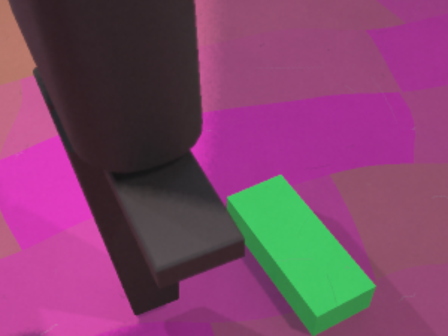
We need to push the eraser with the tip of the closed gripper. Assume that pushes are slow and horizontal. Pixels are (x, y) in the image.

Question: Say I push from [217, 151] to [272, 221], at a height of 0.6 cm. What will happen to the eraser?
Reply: It slides along with almost no turn.
